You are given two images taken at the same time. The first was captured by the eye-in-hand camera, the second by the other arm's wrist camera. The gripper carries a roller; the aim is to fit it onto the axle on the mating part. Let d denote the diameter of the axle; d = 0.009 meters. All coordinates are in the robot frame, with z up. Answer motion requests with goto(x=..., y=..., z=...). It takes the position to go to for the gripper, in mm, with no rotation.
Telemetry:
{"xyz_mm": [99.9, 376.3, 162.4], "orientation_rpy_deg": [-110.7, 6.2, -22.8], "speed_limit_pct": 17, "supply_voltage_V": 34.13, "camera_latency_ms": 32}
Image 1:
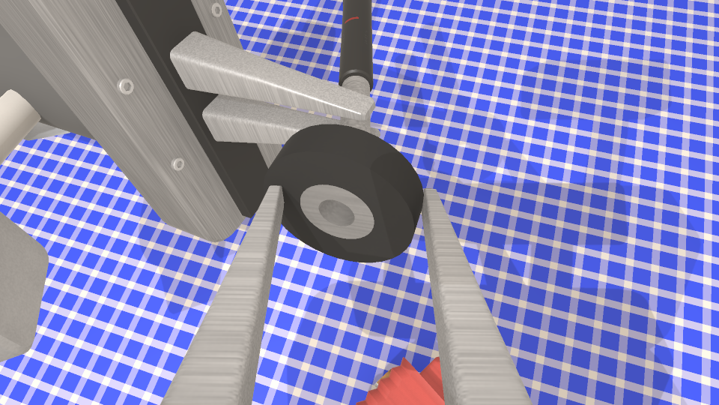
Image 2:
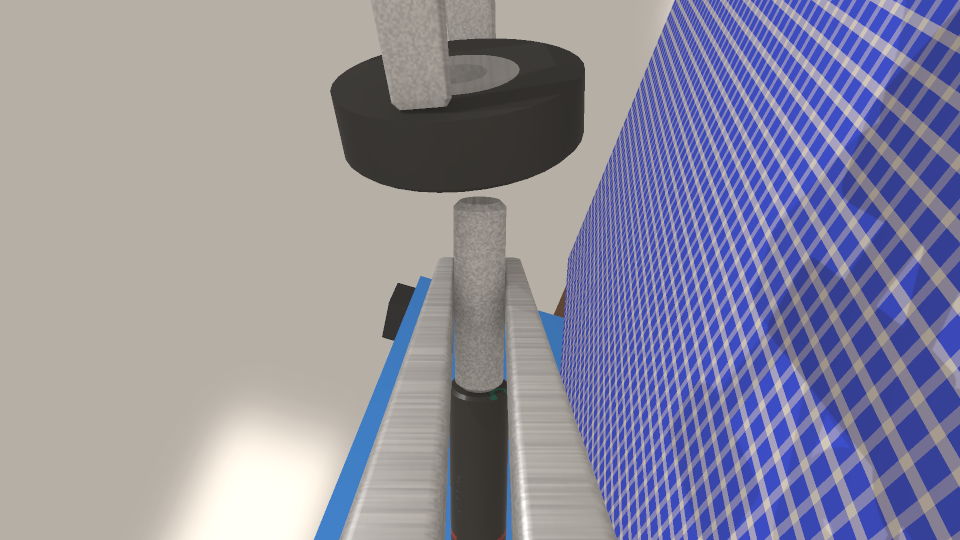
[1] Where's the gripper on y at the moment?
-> 376.3
